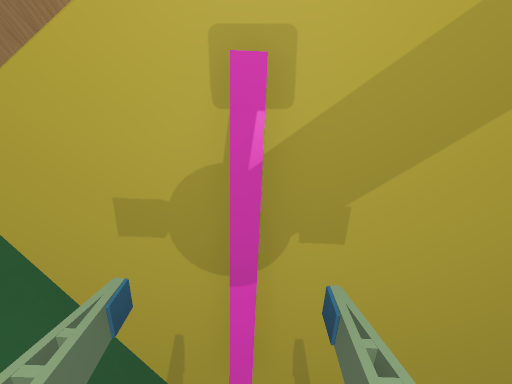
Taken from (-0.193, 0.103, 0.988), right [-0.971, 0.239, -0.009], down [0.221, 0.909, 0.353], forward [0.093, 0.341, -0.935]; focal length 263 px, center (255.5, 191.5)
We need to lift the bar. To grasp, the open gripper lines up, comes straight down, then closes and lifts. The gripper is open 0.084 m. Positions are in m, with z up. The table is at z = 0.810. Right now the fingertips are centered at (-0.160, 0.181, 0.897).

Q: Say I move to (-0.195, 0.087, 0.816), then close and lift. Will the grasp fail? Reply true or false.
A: false

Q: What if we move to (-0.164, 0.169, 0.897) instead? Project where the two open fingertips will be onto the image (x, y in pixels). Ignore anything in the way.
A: (128, 268) and (327, 276)

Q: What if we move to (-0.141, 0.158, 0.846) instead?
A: (124, 207) and (266, 213)
